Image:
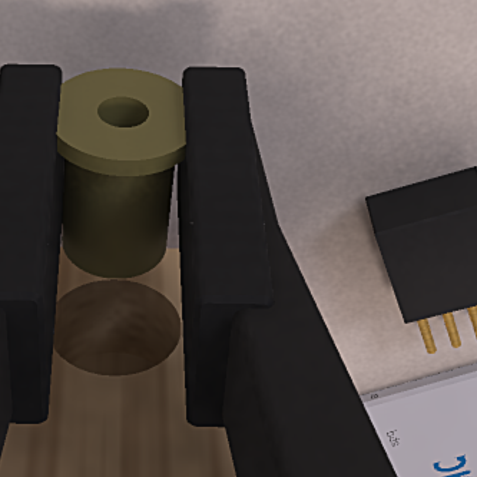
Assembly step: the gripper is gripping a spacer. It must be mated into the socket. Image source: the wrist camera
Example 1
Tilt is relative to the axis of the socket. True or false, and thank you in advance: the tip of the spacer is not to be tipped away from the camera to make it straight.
True

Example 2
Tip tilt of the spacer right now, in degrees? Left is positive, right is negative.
+2°

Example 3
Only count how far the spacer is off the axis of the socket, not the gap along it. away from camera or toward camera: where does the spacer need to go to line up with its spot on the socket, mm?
toward camera, 4.9 mm
